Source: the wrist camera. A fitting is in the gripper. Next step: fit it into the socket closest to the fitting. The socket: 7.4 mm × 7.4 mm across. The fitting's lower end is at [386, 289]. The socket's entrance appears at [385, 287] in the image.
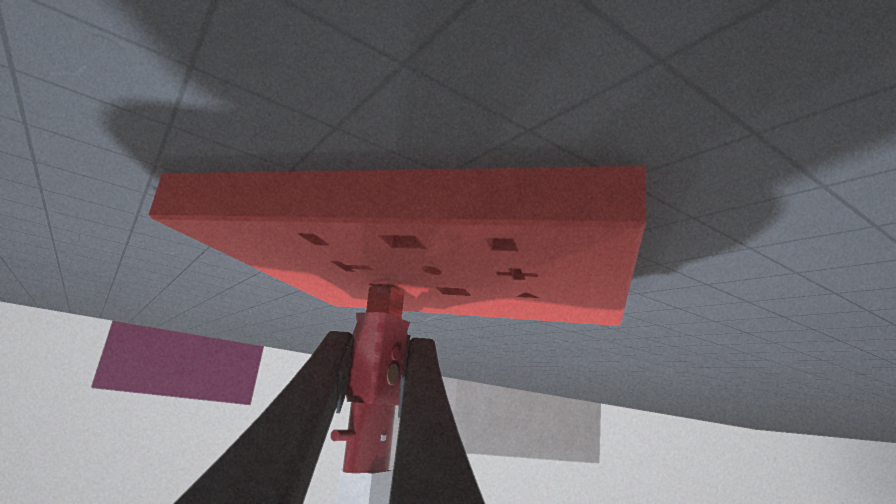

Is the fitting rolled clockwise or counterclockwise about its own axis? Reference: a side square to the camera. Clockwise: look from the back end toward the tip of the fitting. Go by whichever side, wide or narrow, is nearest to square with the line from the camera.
counterclockwise
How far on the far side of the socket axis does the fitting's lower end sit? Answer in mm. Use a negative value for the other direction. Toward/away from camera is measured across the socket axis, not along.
-3.3
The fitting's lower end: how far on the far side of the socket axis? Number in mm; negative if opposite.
-3.3
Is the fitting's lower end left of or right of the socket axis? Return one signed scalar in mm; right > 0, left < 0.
0.6
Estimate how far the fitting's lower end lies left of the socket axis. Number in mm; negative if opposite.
-0.6
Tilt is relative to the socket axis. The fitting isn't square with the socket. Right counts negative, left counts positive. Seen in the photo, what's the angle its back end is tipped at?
-3°
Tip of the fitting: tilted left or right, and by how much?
Left by 3°
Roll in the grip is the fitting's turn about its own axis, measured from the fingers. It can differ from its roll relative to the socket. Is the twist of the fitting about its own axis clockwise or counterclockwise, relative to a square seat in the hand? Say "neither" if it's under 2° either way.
counterclockwise
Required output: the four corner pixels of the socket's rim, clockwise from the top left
[367, 283], [392, 284], [402, 291], [377, 290]
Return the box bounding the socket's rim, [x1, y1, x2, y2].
[367, 283, 402, 291]
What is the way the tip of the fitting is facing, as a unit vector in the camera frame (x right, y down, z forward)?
[0.07, -0.95, 0.30]
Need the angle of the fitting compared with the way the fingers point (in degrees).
57
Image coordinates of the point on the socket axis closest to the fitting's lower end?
[384, 291]
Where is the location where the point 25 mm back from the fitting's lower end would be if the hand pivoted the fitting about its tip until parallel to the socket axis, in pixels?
[371, 384]
